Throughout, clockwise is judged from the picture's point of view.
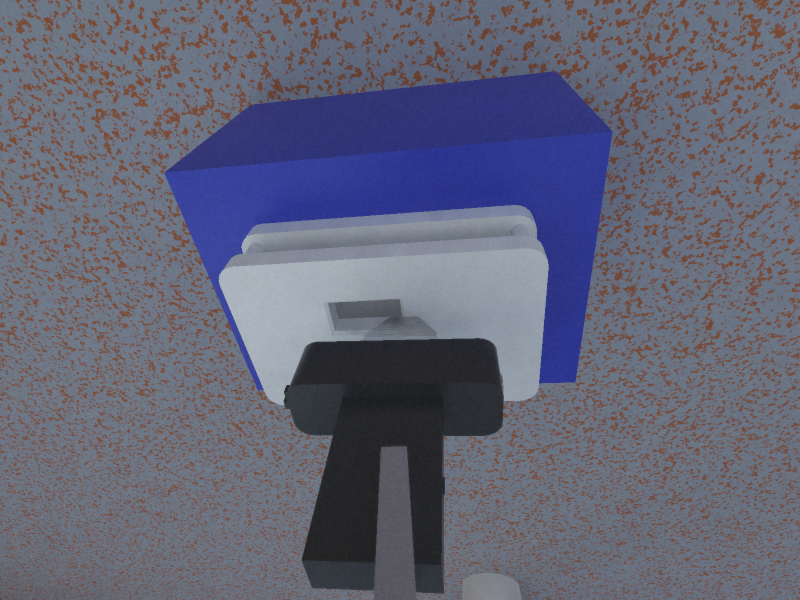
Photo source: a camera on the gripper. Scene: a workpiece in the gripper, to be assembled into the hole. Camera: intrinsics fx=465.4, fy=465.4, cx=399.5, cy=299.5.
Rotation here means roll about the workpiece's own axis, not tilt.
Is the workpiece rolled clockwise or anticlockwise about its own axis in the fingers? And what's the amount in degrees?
6 degrees anticlockwise
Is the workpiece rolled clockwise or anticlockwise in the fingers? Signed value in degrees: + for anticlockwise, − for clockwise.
6
